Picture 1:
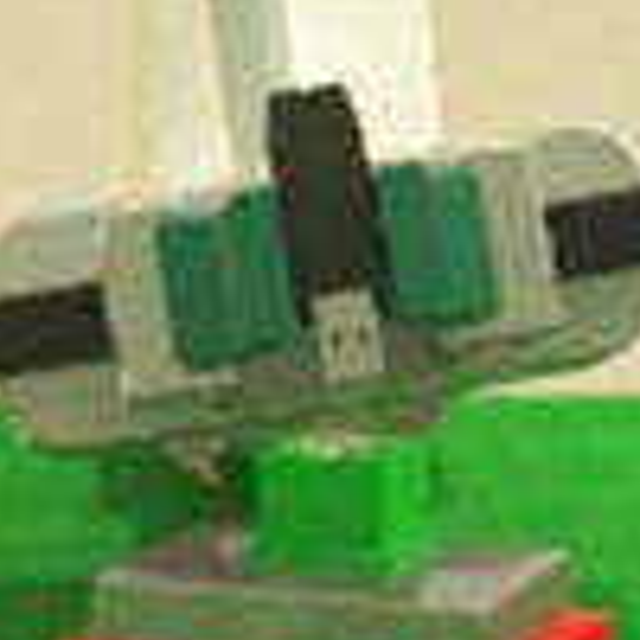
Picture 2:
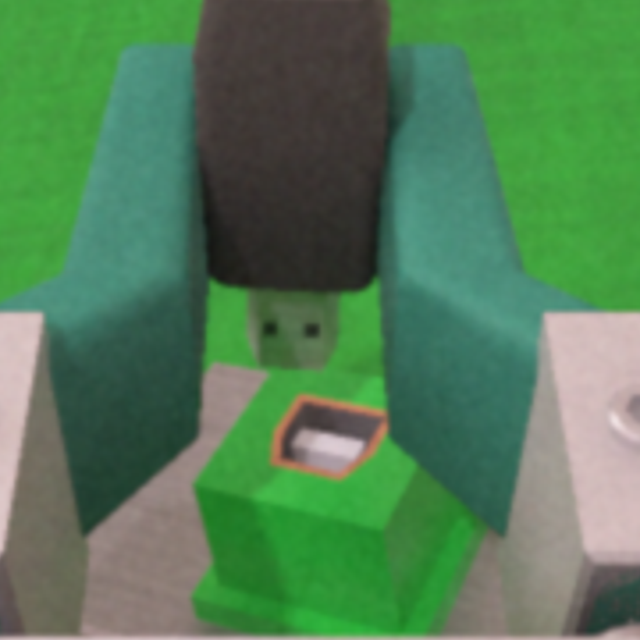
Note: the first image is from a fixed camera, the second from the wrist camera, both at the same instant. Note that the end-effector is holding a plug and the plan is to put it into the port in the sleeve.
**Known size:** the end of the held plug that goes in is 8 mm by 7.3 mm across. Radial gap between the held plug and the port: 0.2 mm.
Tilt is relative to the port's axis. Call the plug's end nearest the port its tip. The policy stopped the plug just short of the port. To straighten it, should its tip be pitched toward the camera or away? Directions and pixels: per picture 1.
Its tip should be pitched away from the camera.
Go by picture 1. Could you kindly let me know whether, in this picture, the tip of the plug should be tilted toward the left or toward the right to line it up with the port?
The tip should be tilted toward the left.
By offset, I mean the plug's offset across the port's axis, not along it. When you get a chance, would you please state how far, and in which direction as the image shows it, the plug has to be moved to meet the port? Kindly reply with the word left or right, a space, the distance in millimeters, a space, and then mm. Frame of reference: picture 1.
left 2 mm
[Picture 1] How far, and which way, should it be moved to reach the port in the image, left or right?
2 mm left
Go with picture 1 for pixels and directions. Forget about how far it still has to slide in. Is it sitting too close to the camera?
Yes
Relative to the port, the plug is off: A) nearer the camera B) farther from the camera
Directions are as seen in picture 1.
A
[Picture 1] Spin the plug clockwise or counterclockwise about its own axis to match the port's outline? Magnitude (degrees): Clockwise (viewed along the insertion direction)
Clockwise, 21.1°
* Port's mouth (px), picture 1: (344, 445)
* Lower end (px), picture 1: (356, 379)
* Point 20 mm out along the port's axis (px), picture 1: (344, 304)
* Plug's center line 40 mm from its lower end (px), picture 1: (307, 96)
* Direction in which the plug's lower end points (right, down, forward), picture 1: [0.17, 0.99, 0.00]
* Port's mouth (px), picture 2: (326, 437)
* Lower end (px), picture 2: (293, 338)
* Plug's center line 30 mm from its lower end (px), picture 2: (293, 83)
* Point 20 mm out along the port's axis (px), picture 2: (292, 258)
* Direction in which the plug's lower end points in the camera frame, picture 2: [0.00, 0.73, 0.68]
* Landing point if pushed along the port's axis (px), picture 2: (310, 421)
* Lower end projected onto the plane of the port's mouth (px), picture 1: (356, 448)
